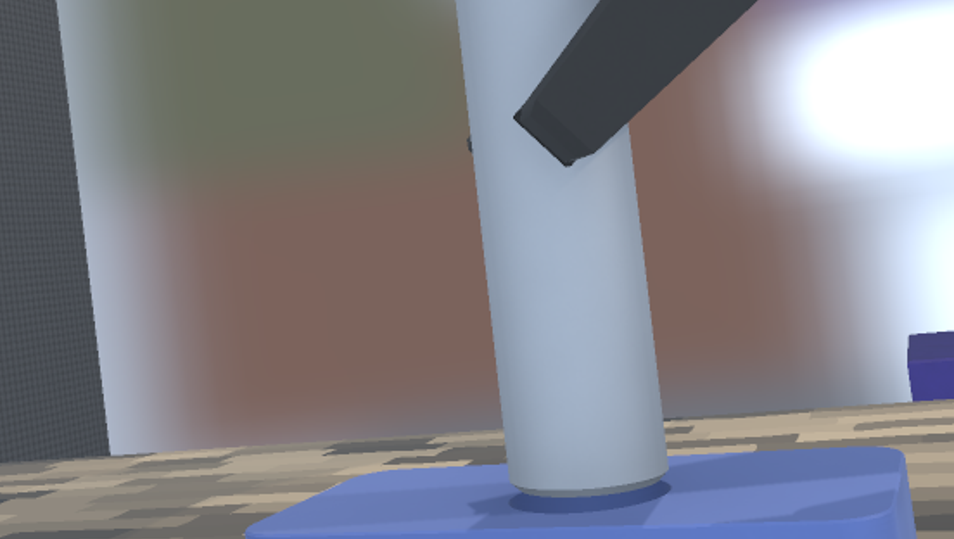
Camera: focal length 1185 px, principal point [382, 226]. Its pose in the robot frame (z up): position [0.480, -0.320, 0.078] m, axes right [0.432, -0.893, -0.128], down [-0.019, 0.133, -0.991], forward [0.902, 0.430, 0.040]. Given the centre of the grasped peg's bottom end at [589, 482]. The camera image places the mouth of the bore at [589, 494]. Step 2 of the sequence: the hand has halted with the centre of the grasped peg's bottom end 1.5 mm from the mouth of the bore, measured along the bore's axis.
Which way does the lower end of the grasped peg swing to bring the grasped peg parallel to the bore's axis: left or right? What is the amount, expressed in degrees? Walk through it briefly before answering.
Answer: Lower end at [589, 482]
50 mm back along its center line: [554, 182]
If it were straight, that would be at [548, 182]
The difference has a component of 6.1 px right
At about 6.06 px/mm, that's 6.1 / 6.06 = 1.0 mm
Its rear end leans asin(1.0 / 50) = 1° that way, so its lower end points left
Answer: Right, 1°
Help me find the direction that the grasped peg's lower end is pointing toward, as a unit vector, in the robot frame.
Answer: [-0.01, 0.02, -1.00]
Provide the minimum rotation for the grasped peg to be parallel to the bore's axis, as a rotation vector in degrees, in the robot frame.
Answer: [-1, -1, 0]
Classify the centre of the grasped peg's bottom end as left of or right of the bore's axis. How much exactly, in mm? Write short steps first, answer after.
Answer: Lower end at [589, 482], bore at [589, 494]
Gap along the axis ≈ 1.5 mm
Pushed straight in, it lands at [590, 491]
Its miss has a component of 1.8 px right
Scale that way ≈ 6.16 px/mm
Offset = 1.8 / 6.16 = 0.3 mm
Answer: Right, 0.3 mm
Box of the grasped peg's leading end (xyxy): [519, 468, 660, 497]
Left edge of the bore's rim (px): [508, 502]
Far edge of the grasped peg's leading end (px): [587, 469]
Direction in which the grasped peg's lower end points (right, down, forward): [0.11, 0.99, -0.04]
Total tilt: 1°
